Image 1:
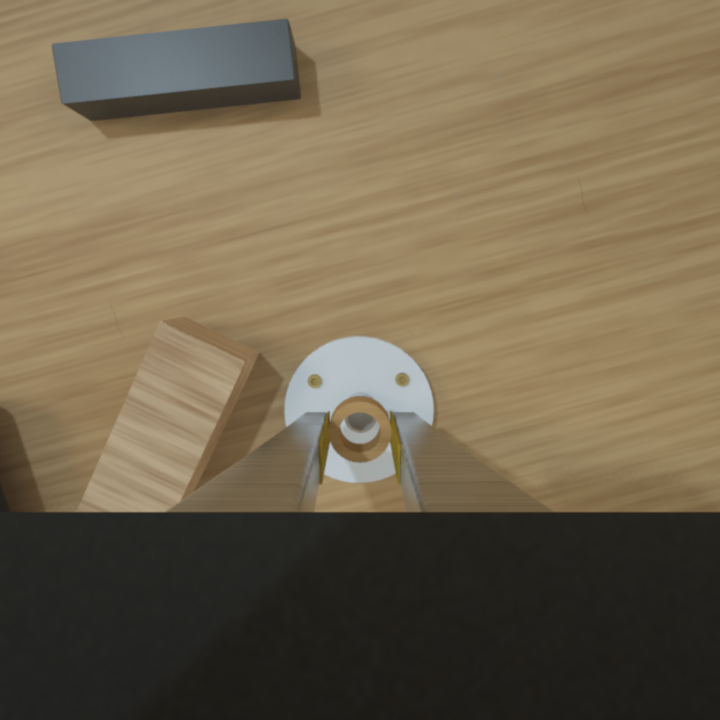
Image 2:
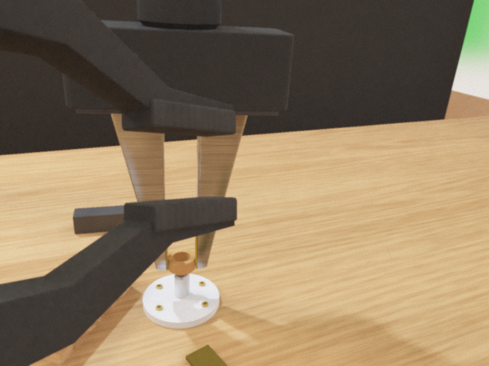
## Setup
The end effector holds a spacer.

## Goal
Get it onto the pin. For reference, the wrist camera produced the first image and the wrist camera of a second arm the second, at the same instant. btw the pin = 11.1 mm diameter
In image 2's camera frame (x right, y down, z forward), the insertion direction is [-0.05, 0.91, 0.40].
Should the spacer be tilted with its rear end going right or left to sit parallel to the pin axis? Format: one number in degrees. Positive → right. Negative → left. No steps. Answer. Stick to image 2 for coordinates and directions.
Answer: 0
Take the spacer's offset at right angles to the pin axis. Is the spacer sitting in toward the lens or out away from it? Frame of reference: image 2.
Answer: in
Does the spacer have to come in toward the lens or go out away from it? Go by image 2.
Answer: out
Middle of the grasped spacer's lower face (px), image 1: [359, 424]
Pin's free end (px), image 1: [360, 418]
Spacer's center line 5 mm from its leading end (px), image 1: [359, 428]
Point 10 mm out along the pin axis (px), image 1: [360, 425]
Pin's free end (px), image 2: [181, 274]
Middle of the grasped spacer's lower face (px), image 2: [181, 267]
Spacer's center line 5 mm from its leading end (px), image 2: [181, 261]
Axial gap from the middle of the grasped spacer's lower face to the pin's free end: 6.3 mm
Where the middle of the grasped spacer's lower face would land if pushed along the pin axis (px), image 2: [181, 274]
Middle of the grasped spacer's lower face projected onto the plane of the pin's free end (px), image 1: [359, 419]
